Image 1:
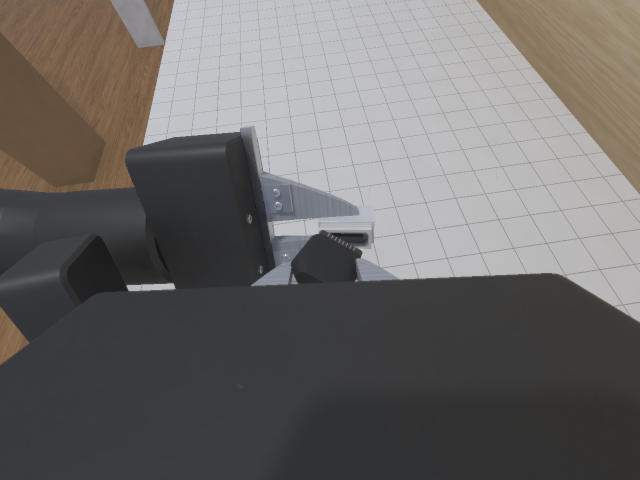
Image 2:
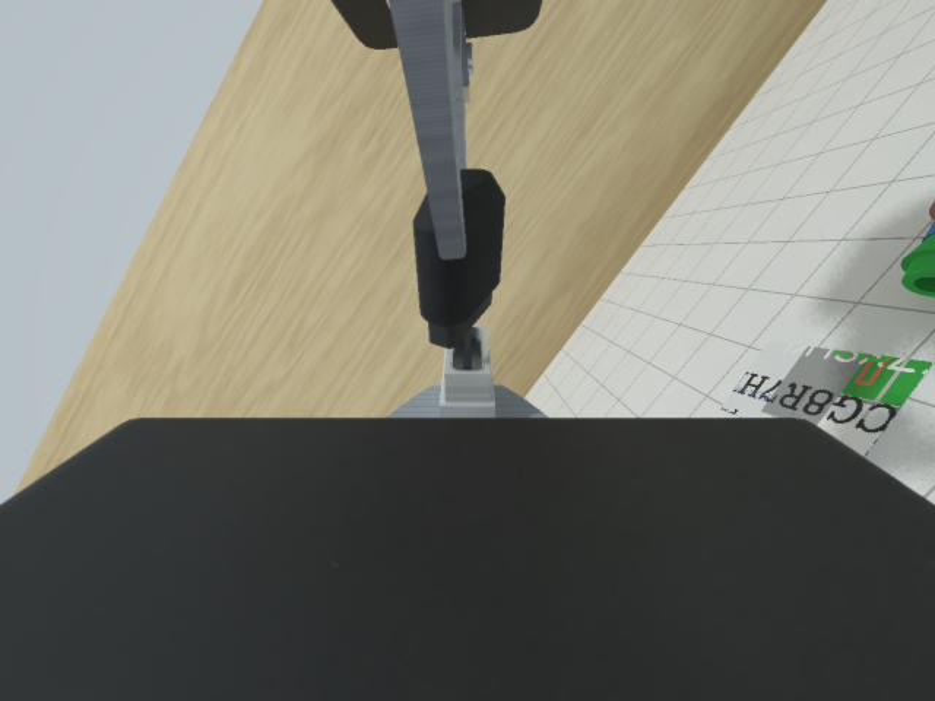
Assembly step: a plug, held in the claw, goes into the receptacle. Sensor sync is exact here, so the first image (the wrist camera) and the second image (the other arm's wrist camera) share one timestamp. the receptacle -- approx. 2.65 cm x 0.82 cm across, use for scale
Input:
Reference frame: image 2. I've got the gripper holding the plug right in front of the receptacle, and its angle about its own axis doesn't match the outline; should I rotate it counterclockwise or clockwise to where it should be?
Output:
Rotate it 27° counterclockwise.
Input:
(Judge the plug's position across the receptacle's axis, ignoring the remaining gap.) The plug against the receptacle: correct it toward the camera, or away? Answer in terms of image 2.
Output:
away
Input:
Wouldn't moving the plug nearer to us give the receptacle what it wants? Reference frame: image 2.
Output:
No
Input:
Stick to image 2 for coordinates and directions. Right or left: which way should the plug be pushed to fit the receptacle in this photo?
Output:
It should be pushed to the right.
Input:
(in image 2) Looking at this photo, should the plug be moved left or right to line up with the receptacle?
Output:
It should be moved right.
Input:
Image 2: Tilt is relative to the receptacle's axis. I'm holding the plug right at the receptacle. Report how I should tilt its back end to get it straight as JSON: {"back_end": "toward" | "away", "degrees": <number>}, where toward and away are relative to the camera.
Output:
{"back_end": "away", "degrees": 11}
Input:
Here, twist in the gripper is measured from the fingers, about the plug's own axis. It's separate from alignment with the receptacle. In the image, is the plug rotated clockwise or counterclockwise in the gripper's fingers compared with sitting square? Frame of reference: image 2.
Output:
clockwise
